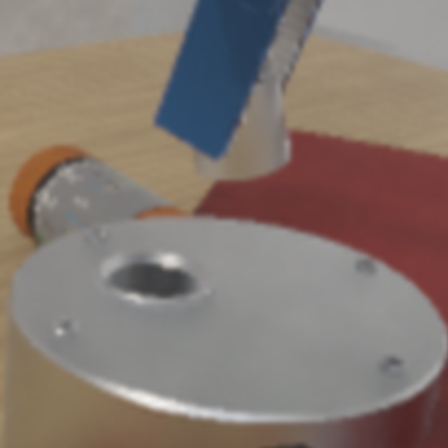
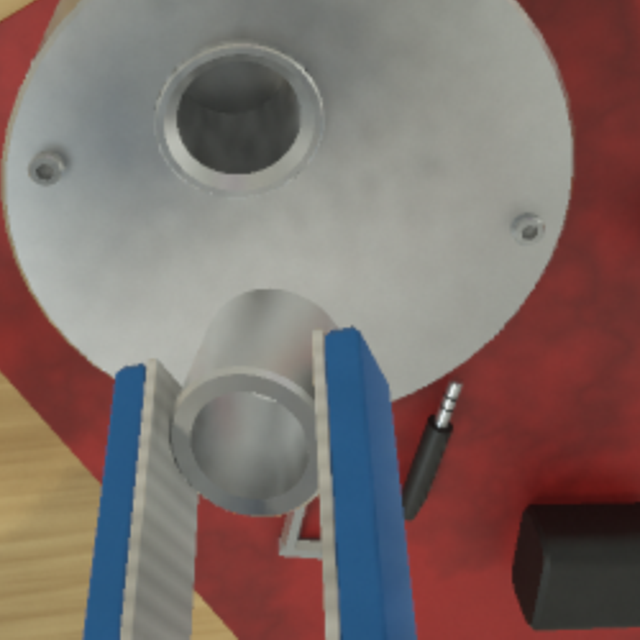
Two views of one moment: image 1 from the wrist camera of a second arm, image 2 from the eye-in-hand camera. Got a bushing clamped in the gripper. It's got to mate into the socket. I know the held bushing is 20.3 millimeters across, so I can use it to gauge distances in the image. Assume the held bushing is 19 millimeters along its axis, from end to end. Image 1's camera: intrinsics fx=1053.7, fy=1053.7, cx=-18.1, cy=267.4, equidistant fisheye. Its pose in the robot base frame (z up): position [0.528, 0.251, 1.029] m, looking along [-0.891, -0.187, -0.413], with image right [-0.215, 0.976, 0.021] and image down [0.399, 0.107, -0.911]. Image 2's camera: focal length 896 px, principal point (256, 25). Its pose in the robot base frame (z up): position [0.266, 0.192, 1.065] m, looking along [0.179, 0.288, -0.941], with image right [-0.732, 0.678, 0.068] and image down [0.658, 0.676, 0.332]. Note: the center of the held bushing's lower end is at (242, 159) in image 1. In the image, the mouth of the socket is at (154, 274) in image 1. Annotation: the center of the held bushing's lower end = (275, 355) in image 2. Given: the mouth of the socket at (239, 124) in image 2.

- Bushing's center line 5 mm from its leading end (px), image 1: (239, 137)
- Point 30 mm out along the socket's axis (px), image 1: (165, 149)
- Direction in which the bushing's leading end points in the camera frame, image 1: [0.26, 0.87, 0.43]
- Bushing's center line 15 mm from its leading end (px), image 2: (255, 422)
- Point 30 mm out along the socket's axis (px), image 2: (251, 220)
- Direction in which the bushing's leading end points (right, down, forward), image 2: [0.18, -0.20, 0.96]
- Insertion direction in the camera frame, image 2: [-0.07, -0.33, 0.94]
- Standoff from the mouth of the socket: 33 mm
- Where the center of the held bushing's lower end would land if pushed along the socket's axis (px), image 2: (258, 226)
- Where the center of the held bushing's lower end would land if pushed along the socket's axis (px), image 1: (225, 302)
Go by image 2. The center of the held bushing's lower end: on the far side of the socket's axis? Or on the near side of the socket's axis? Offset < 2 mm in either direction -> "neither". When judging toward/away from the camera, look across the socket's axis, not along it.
Far side
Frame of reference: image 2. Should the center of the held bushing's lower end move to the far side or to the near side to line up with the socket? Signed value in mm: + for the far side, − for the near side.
-20
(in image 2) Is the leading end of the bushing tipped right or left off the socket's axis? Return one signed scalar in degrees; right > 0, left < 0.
13
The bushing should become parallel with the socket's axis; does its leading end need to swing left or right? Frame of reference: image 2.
Left
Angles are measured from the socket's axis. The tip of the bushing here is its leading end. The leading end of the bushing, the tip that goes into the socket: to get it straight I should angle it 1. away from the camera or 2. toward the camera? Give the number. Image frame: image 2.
2
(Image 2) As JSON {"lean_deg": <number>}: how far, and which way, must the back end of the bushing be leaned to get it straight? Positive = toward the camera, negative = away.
{"lean_deg": -9}
